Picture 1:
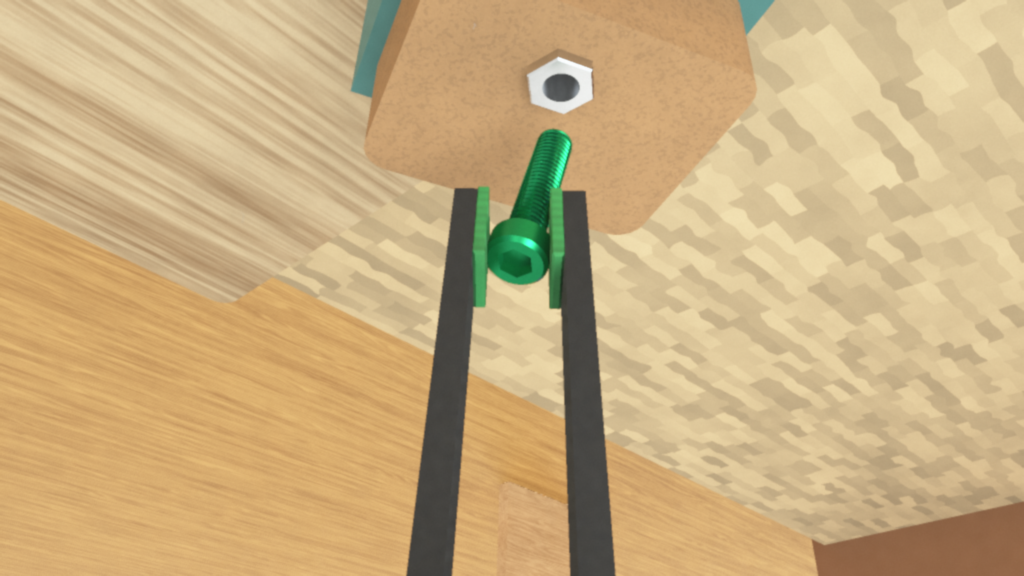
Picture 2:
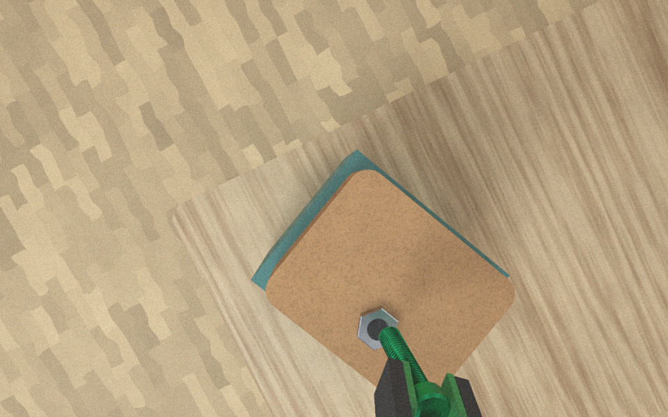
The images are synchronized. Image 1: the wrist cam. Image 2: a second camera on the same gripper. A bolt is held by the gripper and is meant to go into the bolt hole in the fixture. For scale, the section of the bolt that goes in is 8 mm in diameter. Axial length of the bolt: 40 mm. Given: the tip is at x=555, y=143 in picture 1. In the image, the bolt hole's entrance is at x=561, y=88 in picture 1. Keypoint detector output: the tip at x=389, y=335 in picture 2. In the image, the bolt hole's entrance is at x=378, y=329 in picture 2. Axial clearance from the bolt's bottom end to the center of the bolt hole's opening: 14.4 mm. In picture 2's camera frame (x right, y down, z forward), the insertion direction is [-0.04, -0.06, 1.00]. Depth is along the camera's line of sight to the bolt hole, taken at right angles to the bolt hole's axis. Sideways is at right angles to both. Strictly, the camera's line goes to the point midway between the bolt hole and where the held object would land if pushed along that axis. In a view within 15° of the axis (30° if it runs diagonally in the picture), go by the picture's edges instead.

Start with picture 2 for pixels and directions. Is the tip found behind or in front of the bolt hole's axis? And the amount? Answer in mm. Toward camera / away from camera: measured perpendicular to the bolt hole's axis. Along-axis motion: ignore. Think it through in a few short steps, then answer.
Picture 2: tip at x=389, y=335, bolt hole at x=378, y=329
Picture 1: tip at x=555, y=143, bolt hole at x=561, y=88
Let g be the gap along the axis, d the offset away from picture 2's camera, and s the offset to the right in picture 2
s ≈ 2.8 mm
In picture 2 it looks 3.4 mm out along the axis: 0.32 g + 0.95 d - 0.02 s = 3.4
In picture 1 it looks 11.7 mm out along the axis: 0.67 g - 0.59 d + 0.45 s = 11.7
Solving: g = 14.5 mm, d = -1.2 mm
Answer: 1.2 mm in front

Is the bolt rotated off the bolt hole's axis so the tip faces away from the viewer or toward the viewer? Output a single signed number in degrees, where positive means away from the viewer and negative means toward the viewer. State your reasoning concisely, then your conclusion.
Tip at x=389, y=335
30 mm back along its center line: x=418, y=391
If it were straight, that would be at x=405, y=369
The difference has a component of 27.5 px away from the viewer
At about 3.34 px/mm, that's 27.5 / 3.34 = 8.2 mm
Its rear end leans asin(8.2 / 30) = 16° that way, so its tip points toward the viewer
Answer: -16

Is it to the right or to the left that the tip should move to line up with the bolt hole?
Left
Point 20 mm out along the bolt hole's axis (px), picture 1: x=562, y=153
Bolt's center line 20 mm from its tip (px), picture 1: x=536, y=198
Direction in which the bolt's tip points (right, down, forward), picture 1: [0.22, -0.68, 0.70]
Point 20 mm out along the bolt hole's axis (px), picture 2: x=385, y=347
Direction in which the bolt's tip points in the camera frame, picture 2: [-0.18, -0.29, 0.94]
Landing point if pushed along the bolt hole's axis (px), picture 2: x=383, y=323
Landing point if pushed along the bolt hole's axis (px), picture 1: x=554, y=97
